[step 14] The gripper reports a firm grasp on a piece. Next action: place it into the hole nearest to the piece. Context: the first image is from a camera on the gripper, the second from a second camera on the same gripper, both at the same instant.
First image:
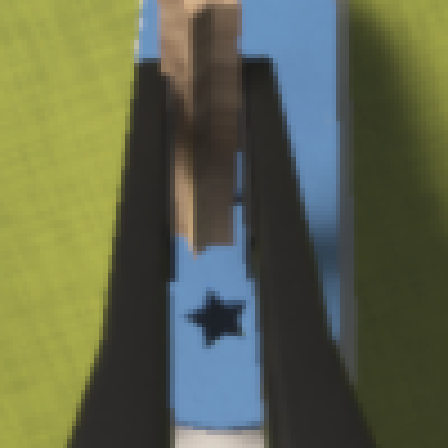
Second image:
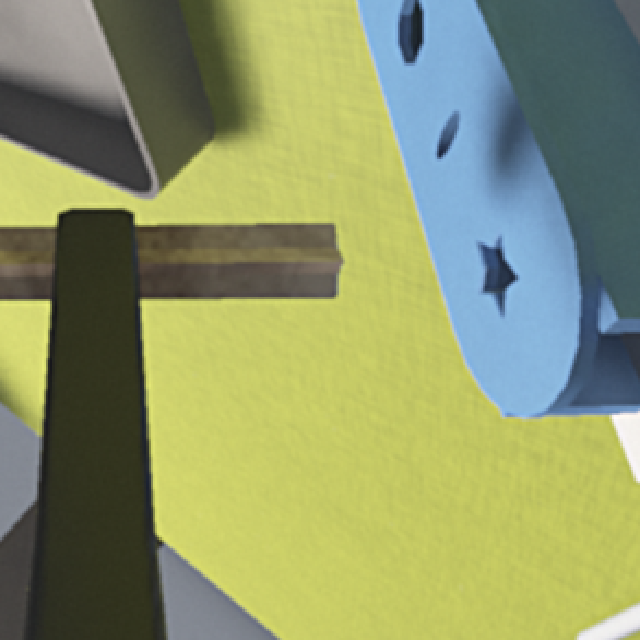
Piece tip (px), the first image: (204, 230)
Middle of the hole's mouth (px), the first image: (219, 316)
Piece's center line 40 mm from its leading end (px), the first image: (203, 23)
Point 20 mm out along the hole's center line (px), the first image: (212, 238)
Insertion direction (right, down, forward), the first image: [0.07, 0.62, 0.78]
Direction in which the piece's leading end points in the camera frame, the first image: [0.02, 0.62, 0.79]
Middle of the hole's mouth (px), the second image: (494, 271)
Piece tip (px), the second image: (334, 259)
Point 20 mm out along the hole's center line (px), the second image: (314, 277)
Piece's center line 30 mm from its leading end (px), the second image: (78, 262)
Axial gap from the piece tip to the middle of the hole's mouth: 17.0 mm
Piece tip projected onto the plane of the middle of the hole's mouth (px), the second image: (482, 254)
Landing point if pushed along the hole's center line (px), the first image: (210, 296)
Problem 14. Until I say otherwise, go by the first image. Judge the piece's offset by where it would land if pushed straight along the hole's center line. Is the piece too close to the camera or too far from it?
Too far
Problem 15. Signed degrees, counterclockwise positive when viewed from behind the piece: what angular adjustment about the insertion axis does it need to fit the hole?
-5
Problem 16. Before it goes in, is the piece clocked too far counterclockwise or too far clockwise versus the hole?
counterclockwise
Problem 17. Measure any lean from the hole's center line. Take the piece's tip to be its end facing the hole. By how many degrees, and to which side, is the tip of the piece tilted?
3° to the left
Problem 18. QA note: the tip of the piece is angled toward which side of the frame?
Left
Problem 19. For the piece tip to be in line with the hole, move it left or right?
Right
